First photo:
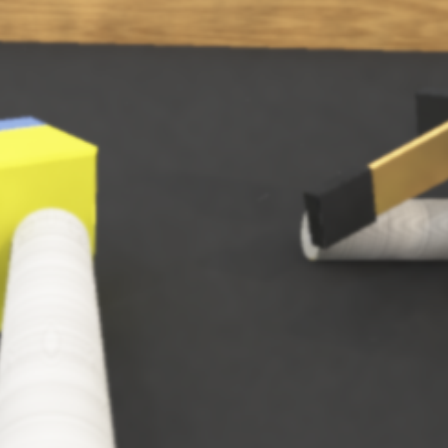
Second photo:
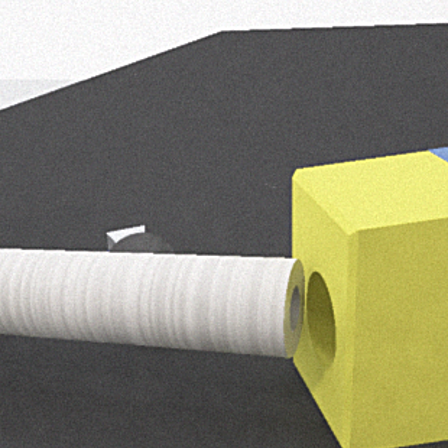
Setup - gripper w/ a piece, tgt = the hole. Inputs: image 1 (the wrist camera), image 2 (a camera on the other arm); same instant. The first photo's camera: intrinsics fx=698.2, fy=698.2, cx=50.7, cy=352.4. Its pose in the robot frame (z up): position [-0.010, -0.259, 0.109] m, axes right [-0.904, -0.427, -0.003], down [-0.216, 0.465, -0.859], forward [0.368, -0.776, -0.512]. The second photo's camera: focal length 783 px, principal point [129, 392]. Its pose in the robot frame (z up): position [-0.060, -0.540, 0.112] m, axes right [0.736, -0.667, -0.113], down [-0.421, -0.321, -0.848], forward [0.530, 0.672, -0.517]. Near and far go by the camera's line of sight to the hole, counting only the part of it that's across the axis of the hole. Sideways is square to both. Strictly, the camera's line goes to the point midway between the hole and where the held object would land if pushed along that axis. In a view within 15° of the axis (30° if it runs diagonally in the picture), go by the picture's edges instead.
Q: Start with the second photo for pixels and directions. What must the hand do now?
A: Tilt the piece's tail end 12° down in the image and 25° toward the camera, pivoting on its tip. Shift the piece 3.7 mm down in the image and 1.3 mm away from the camera. Then slide it straight in.
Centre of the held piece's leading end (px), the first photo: [51, 245]
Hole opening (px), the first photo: [43, 250]
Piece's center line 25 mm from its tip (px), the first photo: [51, 282]
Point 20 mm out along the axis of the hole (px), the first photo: [75, 274]
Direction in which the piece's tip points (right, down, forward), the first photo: [0.00, -0.52, 0.85]
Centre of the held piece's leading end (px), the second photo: [294, 308]
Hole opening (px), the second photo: [320, 320]
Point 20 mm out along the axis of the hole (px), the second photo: [236, 332]
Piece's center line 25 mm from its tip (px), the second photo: [193, 302]
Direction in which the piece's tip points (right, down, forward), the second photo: [0.92, 0.10, -0.39]
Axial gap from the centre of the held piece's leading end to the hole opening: 6.0 mm
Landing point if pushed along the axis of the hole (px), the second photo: [320, 305]
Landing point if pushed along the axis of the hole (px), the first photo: [42, 238]
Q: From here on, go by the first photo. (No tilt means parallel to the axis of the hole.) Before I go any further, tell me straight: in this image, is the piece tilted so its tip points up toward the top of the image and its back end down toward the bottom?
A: Yes
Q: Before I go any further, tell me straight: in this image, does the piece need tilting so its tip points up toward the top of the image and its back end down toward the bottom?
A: No
